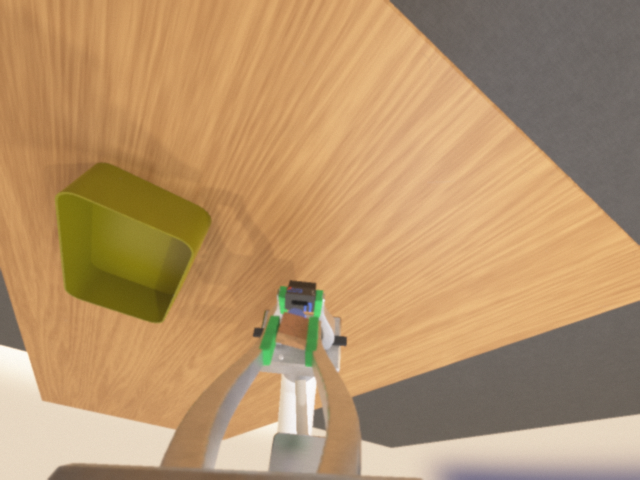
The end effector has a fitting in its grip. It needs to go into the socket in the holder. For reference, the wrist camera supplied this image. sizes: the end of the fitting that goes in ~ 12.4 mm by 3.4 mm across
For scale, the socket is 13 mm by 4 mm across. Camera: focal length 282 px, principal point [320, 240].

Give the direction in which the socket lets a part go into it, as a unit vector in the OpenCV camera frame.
[0.03, -0.27, 0.96]
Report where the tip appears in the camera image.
[297, 310]
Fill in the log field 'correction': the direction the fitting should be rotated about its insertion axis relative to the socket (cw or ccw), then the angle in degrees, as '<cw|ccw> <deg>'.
ccw 11
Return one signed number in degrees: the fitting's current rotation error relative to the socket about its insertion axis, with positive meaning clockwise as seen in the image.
11
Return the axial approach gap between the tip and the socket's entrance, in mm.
19.3 mm
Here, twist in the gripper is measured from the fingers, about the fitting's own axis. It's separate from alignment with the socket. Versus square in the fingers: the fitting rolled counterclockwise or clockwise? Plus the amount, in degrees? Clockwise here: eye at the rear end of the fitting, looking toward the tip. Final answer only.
Clockwise, 16°
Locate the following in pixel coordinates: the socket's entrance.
[299, 302]
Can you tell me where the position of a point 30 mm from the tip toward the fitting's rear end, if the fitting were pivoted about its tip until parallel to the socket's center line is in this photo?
[292, 337]
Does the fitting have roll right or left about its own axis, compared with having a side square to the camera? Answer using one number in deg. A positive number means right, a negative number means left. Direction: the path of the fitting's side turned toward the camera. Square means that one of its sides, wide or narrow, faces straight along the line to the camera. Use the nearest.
5
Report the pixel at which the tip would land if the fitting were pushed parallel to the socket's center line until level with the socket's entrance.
[300, 296]
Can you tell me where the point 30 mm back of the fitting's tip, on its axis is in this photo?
[291, 338]
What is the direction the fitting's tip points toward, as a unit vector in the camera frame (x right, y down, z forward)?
[0.03, -0.29, 0.96]
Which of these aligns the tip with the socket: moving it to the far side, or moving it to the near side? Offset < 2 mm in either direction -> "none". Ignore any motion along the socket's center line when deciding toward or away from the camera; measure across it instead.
Far side
